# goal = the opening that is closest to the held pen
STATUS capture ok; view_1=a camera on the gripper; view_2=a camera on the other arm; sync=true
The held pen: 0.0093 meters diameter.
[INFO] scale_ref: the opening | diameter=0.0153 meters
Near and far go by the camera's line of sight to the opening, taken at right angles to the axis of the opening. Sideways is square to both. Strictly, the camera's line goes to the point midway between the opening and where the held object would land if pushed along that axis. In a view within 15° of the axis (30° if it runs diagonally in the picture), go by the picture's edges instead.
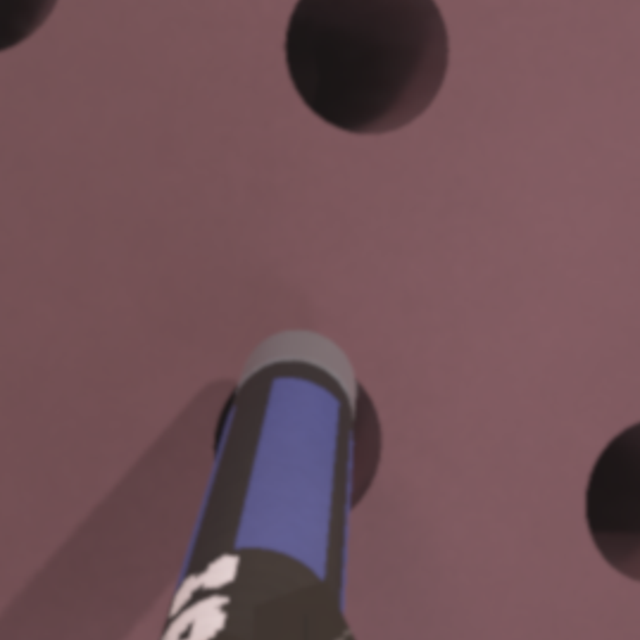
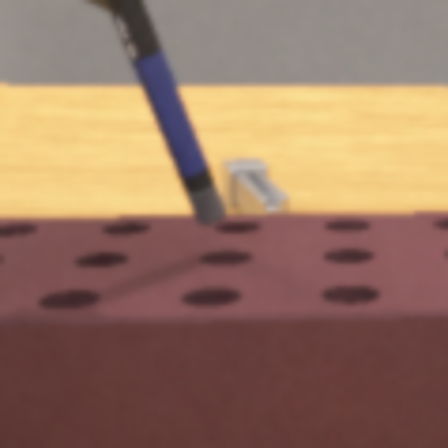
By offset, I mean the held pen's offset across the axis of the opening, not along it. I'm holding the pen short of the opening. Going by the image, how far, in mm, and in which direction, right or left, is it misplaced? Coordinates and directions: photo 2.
3 mm, left
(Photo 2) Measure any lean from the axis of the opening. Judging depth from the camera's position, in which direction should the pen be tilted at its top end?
Away from the camera's position
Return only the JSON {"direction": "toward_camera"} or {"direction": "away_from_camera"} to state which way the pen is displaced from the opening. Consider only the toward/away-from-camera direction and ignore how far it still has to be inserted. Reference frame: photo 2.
{"direction": "away_from_camera"}
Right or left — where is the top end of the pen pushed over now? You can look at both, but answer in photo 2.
It is pushed over to the left.
